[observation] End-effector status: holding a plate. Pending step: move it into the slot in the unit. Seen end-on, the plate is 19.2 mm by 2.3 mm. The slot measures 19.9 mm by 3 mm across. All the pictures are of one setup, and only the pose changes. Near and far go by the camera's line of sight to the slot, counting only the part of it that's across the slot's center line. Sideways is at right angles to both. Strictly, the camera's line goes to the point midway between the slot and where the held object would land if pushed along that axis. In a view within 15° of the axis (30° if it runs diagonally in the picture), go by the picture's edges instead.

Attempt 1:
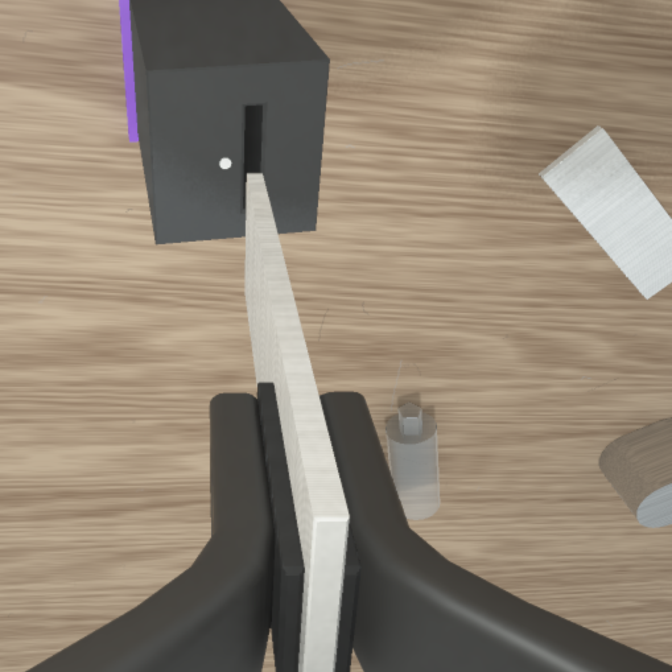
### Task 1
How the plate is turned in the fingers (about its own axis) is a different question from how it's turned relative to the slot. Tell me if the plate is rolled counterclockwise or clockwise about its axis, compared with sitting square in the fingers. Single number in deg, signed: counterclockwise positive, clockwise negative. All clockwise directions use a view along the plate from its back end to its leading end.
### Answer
0
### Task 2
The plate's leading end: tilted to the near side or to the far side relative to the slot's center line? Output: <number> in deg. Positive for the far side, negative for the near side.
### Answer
11
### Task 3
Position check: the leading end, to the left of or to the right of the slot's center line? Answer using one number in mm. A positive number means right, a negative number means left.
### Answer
-4.4
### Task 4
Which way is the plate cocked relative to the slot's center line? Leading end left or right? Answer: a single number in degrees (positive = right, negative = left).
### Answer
4

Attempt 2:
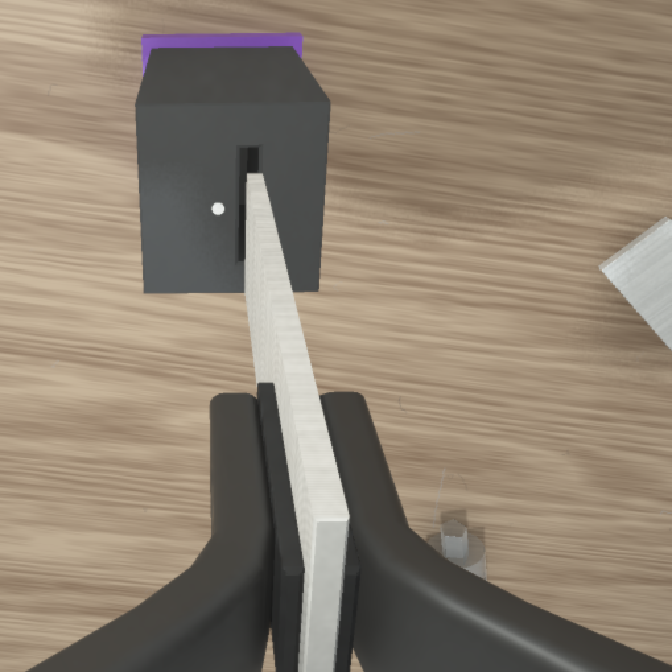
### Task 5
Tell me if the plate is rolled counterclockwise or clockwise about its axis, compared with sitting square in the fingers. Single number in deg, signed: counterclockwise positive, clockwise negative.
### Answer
0
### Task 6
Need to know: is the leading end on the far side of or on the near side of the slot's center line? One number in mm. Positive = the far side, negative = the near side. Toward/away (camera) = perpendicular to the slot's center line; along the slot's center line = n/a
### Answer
0.0
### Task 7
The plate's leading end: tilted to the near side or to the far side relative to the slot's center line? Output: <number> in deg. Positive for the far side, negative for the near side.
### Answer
0
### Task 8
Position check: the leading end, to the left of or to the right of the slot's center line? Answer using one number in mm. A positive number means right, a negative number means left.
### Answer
0.0
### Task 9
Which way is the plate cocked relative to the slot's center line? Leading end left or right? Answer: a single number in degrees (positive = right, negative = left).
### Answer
0
